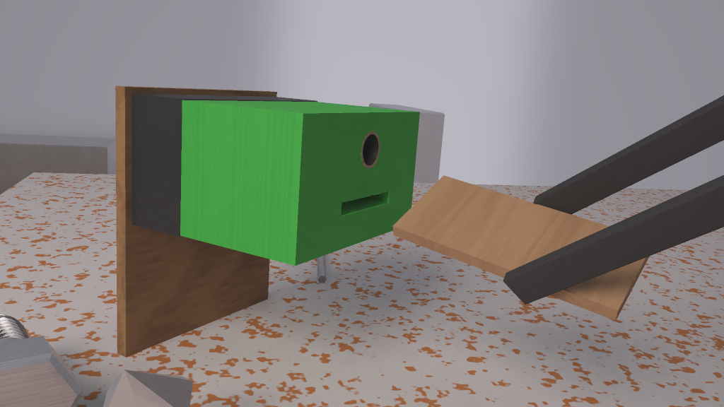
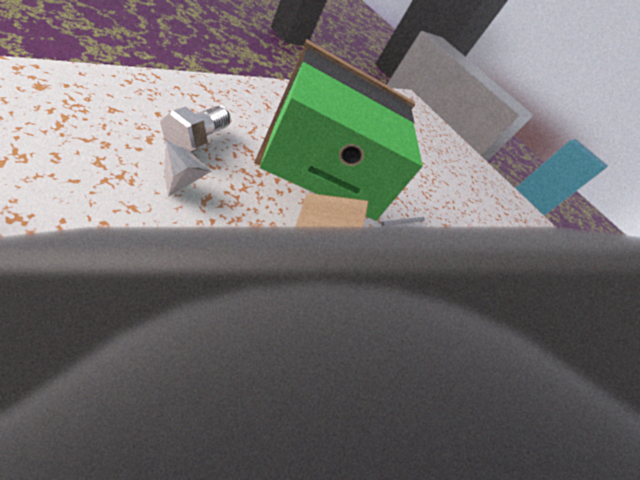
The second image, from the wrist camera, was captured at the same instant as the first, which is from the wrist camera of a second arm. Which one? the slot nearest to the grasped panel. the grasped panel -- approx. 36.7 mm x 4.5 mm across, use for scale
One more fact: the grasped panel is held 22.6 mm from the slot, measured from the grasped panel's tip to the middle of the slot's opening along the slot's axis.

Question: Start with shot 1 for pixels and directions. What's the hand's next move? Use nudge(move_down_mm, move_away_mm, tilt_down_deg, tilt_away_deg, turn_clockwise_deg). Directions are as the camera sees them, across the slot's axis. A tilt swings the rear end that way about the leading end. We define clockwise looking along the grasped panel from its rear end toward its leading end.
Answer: nudge(3.3, -0.4, -8, 2, 27)
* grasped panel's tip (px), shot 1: (419, 204)
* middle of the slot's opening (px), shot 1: (366, 202)
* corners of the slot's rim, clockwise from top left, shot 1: (342, 203), (389, 191), (388, 202), (341, 215)
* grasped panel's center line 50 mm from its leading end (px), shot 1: (543, 246)
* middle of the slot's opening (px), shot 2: (334, 180)
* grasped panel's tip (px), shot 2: (336, 199)
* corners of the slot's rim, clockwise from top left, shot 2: (310, 165), (361, 189), (357, 194), (307, 171)
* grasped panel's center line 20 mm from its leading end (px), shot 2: (330, 224)
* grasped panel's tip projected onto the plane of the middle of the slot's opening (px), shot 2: (338, 177)
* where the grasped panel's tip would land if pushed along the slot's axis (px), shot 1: (368, 194)
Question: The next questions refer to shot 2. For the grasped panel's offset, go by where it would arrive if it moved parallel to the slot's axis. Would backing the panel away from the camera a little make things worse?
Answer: No
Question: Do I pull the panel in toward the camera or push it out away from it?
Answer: Push it out away from the camera, 2 mm.
